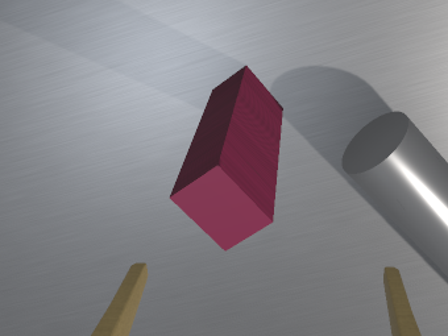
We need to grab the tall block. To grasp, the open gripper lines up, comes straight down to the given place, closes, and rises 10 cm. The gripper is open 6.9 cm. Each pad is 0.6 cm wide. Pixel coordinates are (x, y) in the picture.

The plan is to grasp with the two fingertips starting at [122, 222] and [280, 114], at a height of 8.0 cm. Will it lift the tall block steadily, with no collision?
Yes
